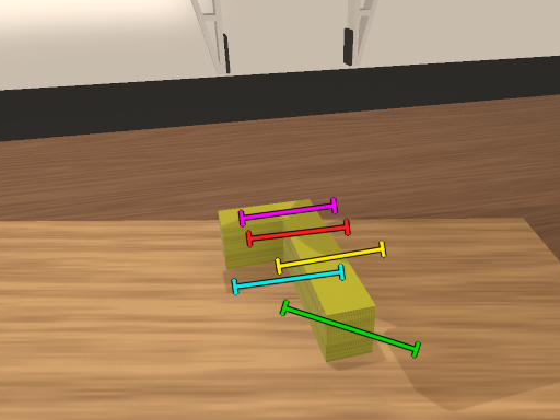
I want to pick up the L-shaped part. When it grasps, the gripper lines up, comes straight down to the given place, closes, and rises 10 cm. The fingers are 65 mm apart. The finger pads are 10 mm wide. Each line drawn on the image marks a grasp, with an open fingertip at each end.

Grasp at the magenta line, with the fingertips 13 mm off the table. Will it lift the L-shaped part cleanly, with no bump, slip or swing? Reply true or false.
false
